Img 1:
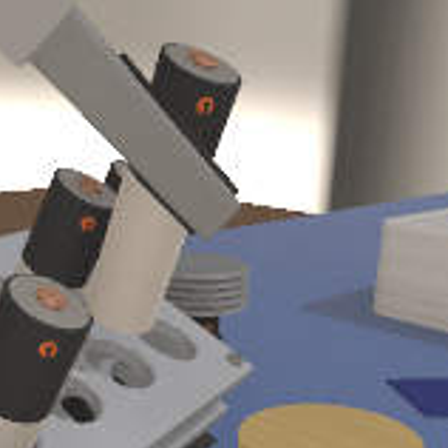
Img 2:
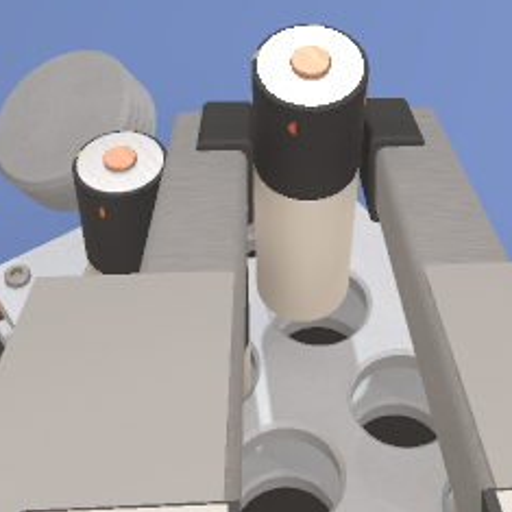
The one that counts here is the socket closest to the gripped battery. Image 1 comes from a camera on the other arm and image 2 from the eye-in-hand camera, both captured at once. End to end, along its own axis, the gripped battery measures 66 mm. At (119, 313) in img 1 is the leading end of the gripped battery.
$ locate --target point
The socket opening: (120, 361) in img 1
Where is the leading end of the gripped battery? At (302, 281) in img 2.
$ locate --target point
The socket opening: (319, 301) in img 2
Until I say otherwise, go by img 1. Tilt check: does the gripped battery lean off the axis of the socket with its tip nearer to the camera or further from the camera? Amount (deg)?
further, 6 deg
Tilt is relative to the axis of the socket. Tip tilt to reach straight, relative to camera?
6° toward the camera.
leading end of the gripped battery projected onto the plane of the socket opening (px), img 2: (301, 319)
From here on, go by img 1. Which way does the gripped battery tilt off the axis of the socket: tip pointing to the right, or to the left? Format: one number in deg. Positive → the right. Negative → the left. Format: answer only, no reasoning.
7
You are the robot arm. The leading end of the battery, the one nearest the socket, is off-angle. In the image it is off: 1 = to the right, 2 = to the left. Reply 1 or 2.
1
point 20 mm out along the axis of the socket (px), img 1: (151, 300)
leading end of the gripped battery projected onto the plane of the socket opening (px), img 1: (101, 350)
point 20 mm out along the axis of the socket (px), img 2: (321, 237)
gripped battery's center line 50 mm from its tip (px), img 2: (308, 124)
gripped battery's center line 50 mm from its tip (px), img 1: (180, 130)
